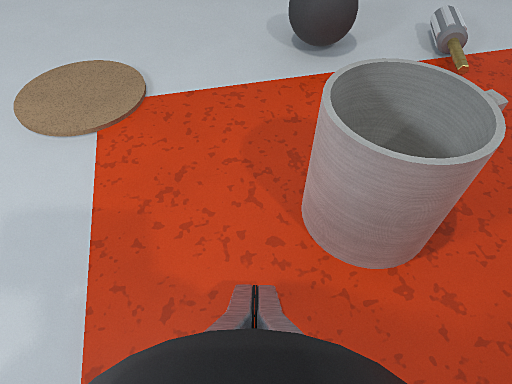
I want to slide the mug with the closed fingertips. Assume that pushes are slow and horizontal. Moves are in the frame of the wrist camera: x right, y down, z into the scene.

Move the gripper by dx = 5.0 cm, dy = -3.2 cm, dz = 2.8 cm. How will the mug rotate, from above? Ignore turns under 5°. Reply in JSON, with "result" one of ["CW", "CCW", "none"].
{"result": "none"}

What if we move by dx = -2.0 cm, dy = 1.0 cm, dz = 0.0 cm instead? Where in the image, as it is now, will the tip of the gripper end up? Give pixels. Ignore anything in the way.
(214, 316)

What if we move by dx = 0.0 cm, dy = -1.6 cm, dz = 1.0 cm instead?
(255, 259)
